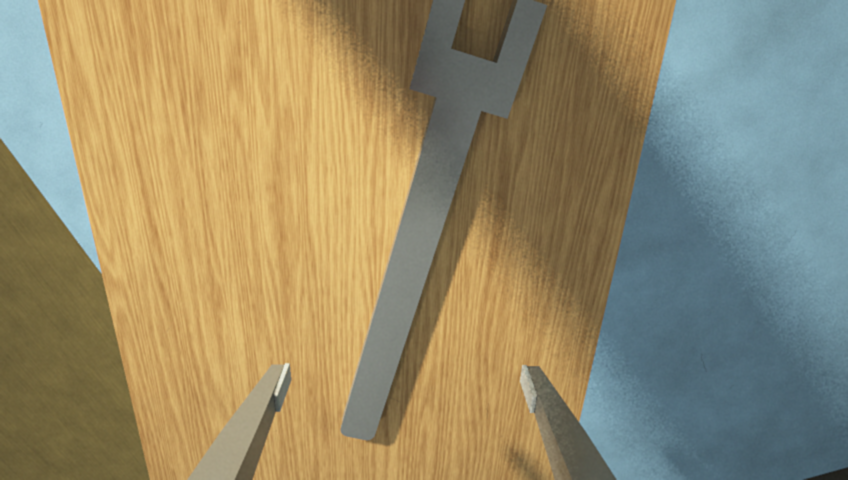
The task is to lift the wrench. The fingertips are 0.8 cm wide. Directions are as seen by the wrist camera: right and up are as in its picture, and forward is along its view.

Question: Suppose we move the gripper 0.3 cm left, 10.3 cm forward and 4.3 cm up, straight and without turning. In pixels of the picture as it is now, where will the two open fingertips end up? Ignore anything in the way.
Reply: [333, 255] and [482, 257]

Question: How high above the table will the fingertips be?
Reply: 0.6 cm

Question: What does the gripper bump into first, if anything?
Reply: Nothing
